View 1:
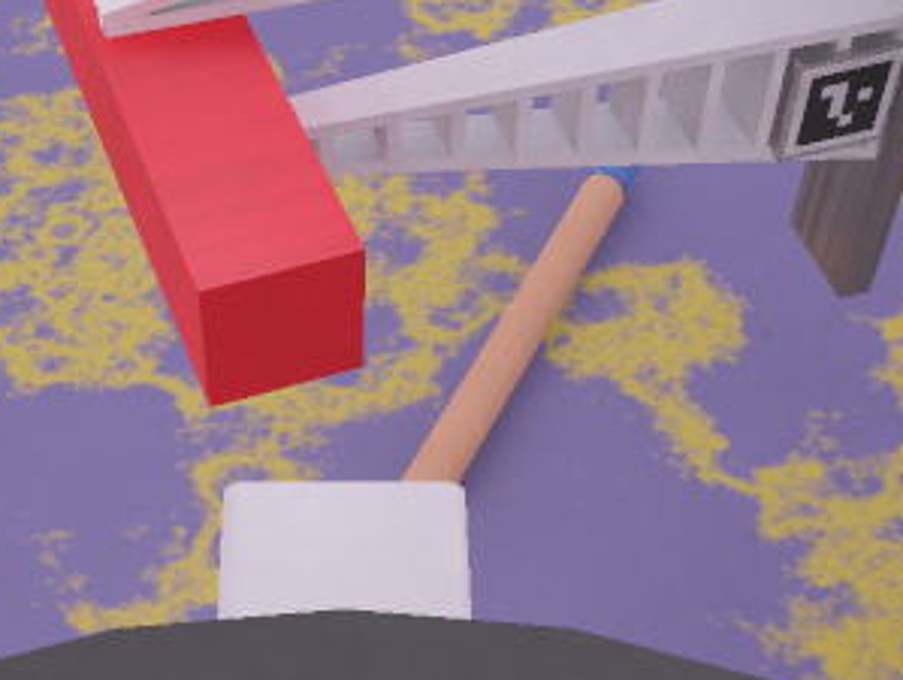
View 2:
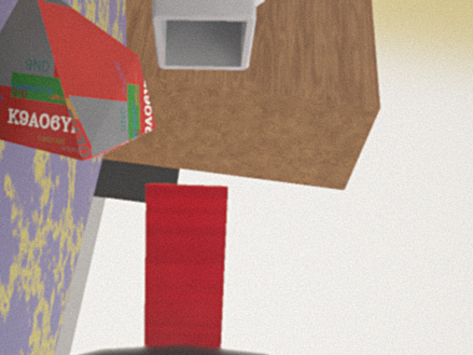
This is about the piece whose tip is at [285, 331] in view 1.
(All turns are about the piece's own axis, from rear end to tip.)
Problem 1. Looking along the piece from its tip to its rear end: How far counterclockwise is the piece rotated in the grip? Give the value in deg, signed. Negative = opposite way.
-2
